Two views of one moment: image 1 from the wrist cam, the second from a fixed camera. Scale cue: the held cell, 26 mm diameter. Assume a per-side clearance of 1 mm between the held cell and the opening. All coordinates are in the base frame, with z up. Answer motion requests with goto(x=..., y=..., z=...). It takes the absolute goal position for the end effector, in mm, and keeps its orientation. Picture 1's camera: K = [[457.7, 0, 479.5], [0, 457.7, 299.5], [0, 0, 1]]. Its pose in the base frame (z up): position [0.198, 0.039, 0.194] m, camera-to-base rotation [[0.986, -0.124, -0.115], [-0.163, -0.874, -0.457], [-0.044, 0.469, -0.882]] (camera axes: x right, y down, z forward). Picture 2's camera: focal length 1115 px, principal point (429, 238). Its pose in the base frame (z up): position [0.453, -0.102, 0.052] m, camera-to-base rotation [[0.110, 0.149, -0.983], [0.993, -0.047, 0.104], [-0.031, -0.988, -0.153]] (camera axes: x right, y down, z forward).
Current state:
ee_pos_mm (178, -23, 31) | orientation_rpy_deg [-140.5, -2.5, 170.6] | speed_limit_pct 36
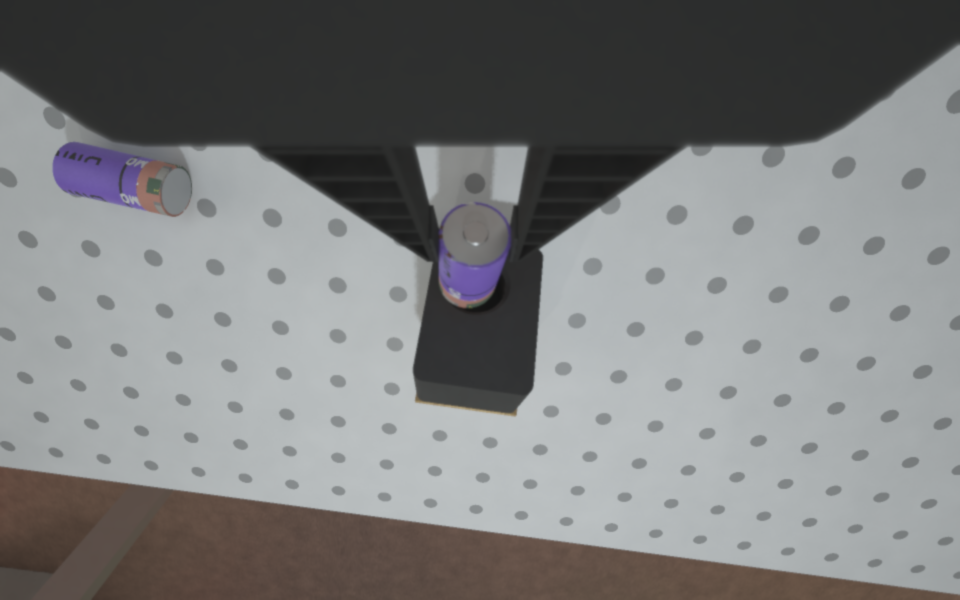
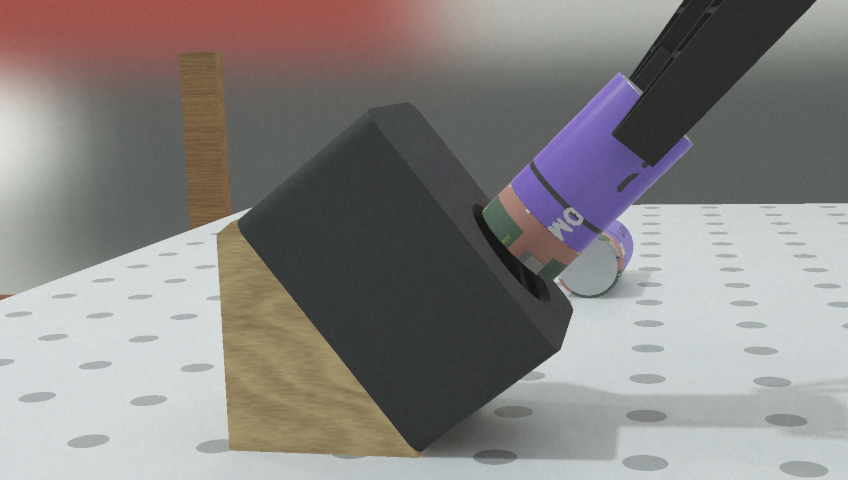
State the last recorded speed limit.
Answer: 36%

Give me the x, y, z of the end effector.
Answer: (178, -23, 31)
